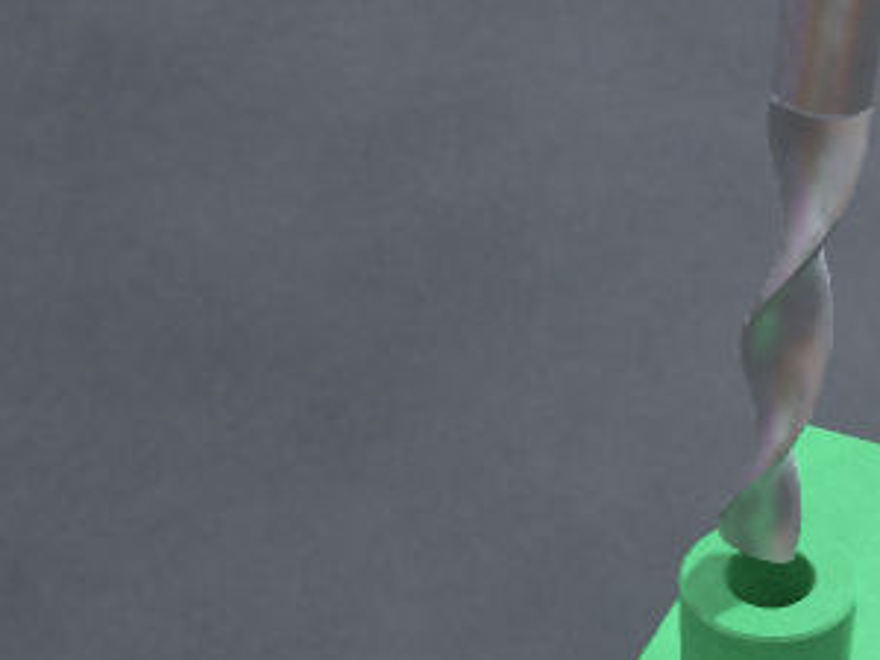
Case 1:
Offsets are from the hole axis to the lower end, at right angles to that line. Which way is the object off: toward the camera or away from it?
Away from the camera, 3 mm.
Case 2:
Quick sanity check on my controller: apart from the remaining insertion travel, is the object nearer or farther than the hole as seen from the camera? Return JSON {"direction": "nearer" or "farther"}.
{"direction": "farther"}
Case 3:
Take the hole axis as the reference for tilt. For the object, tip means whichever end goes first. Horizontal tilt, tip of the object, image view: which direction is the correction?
Right
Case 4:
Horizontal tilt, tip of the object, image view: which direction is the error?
Left
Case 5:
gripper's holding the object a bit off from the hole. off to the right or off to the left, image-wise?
to the left
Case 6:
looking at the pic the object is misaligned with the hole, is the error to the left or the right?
to the left
